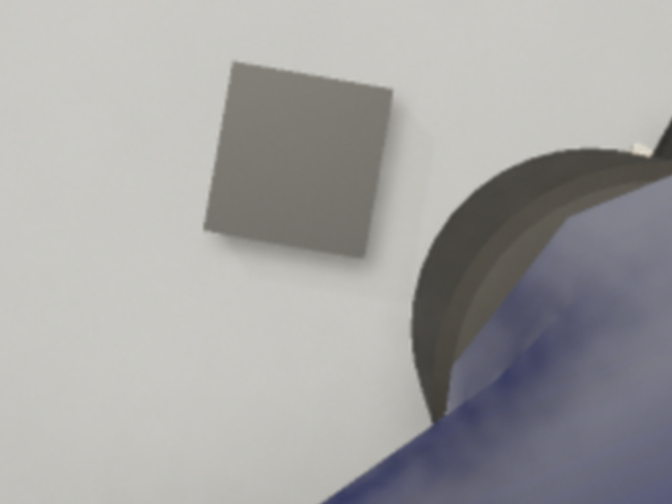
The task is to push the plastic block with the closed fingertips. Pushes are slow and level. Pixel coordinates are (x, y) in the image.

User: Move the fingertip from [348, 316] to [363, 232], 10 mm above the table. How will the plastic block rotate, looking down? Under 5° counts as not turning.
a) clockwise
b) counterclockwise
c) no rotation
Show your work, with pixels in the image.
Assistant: In the image, it goes mostly up.
The center of mass is at [299, 157].
The push's line passes right of the center of mass.
Pushing up, right of the center of mass, turns it counterclockwise.
Answer: b
